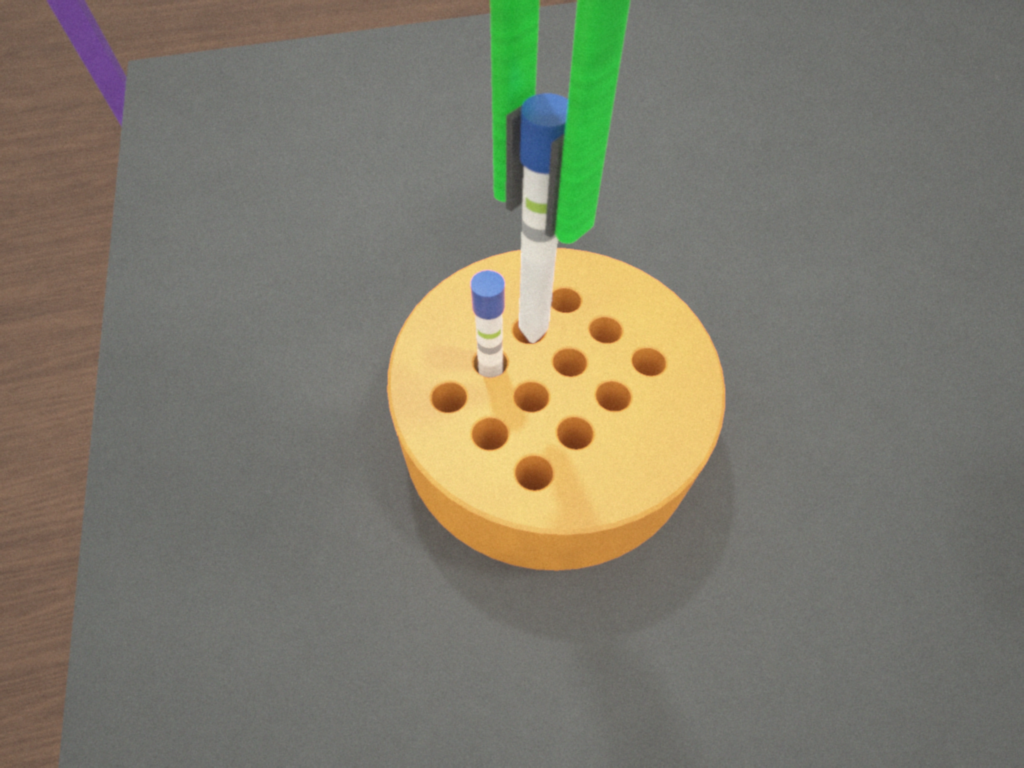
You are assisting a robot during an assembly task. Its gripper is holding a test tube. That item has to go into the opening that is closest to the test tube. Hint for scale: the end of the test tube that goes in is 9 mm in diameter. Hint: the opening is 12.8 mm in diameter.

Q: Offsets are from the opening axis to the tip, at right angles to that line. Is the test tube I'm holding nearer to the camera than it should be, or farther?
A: It's nearer than it should be.
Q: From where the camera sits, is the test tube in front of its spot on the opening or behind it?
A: in front
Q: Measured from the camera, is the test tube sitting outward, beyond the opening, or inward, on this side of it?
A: Inward
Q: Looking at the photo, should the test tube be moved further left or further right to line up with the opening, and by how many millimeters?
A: Further right, 0.8 mm
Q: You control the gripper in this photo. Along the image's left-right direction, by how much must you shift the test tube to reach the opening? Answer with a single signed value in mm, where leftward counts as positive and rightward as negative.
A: -0.8 mm
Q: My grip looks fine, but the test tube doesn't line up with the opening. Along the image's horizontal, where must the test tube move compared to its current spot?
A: To the right of it.
